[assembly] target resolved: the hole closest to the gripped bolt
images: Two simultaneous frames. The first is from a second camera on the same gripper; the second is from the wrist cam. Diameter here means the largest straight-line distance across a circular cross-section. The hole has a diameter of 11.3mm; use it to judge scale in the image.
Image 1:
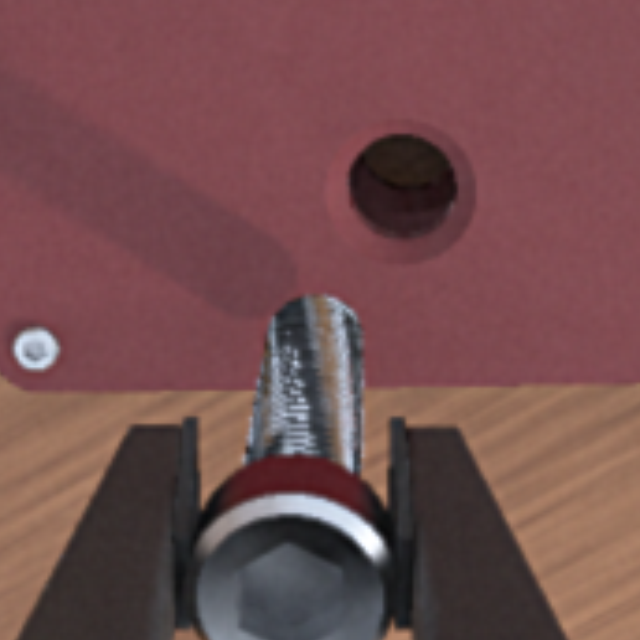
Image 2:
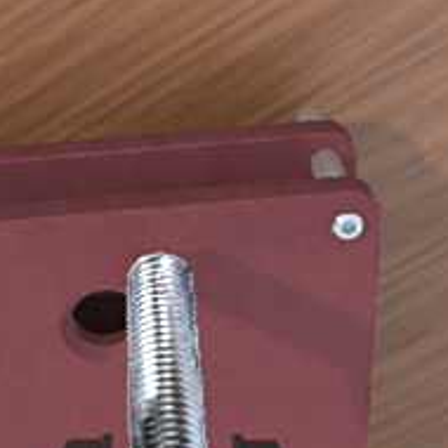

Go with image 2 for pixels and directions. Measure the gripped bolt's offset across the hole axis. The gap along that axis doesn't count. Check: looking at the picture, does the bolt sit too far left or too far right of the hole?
Too far right

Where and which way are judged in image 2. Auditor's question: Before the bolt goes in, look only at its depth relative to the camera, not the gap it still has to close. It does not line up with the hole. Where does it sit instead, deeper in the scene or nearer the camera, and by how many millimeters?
Nearer the camera, 13.1 mm

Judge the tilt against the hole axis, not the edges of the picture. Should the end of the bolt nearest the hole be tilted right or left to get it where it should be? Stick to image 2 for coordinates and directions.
left

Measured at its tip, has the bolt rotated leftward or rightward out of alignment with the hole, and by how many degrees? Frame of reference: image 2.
Rightward, 3°
